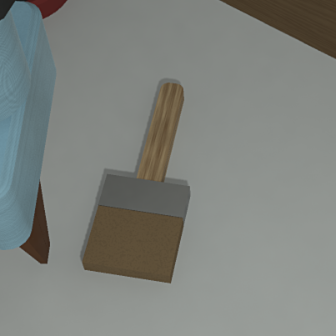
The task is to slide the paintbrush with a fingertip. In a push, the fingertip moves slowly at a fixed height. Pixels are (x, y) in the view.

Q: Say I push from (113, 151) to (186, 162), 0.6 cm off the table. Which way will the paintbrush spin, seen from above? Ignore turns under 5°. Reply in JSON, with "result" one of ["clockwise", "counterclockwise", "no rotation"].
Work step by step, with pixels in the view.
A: In the view, it goes mostly right.
The center of mass is at (146, 195).
The push's line passes above the center of mass.
Pushing right, above the center of mass, turns it clockwise.
Answer: {"result": "clockwise"}
